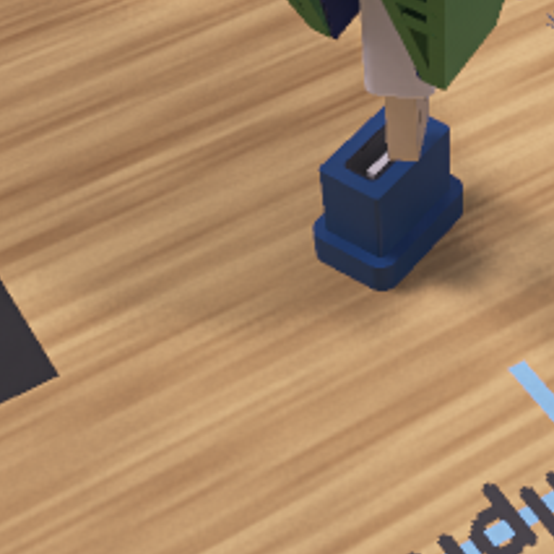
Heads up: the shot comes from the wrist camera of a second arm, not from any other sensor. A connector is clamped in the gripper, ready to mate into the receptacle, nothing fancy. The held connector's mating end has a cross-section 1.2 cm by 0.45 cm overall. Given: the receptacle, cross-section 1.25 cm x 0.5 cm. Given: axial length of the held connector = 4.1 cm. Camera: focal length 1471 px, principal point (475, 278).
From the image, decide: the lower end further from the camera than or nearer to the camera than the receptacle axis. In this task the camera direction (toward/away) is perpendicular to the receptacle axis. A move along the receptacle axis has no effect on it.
Nearer
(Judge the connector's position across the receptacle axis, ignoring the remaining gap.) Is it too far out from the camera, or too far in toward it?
Too far in toward the camera, 3 mm.
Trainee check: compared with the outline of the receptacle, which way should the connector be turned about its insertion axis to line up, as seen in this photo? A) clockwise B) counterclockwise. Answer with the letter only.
A
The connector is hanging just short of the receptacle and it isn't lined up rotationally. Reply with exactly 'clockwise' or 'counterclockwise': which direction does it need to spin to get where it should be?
clockwise
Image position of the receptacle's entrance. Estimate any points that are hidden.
(385, 147)
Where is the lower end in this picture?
(408, 136)
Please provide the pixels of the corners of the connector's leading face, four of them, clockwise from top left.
(399, 110), (429, 112), (418, 163), (387, 160)
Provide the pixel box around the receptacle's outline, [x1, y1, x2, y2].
[346, 117, 422, 179]
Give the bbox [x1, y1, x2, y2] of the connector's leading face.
[387, 110, 429, 163]
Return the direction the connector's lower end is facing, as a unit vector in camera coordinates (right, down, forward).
[0.00, 0.72, 0.69]
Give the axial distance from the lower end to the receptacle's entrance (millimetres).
5 mm
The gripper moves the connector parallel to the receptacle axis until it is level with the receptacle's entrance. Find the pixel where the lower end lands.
(410, 160)
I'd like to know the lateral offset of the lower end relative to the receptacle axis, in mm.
5 mm
